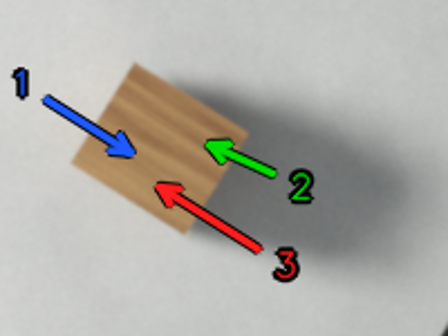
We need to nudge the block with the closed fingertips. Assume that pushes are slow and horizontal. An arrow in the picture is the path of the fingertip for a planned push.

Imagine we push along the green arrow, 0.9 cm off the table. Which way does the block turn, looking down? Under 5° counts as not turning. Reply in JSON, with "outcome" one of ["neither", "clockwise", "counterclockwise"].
{"outcome": "counterclockwise"}
